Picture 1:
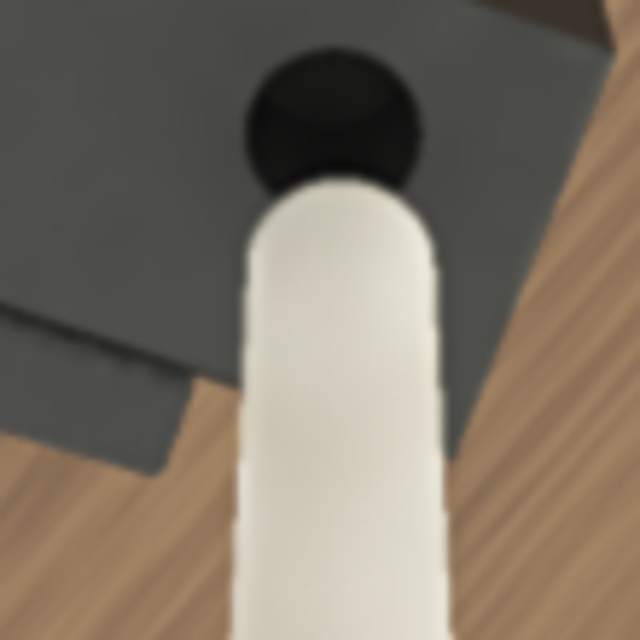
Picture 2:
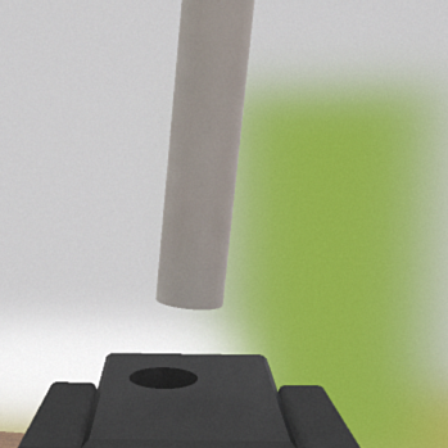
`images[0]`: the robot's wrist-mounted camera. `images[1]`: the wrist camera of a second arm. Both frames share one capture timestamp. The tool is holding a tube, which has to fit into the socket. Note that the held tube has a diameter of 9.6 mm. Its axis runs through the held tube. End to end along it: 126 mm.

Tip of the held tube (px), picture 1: (340, 267)
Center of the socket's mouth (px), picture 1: (333, 135)
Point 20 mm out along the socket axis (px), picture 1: (337, 256)
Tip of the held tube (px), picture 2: (189, 301)
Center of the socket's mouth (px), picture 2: (163, 377)
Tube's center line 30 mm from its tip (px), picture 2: (210, 84)
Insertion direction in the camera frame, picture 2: [-0.02, 0.97, 0.24]
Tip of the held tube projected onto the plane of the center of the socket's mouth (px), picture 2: (187, 374)
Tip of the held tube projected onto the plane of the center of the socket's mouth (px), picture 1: (338, 202)
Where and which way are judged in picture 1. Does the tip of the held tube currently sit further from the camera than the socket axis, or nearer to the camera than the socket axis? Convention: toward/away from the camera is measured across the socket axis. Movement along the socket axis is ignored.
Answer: Further
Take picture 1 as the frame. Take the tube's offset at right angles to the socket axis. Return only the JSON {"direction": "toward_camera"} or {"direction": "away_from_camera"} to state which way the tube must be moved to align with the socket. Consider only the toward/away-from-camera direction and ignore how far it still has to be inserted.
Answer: {"direction": "toward_camera"}
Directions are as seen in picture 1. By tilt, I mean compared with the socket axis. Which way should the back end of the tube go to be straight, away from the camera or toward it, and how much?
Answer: Toward the camera, 4 degrees.
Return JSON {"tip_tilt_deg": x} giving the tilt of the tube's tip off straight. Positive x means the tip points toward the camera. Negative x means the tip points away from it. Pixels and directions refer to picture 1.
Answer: {"tip_tilt_deg": 4}
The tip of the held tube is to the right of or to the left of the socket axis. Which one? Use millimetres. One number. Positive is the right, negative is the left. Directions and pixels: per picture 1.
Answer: 0
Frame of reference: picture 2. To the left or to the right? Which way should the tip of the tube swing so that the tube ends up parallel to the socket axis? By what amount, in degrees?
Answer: Right, 4 degrees
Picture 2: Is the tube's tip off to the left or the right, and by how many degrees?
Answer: The left, 4°
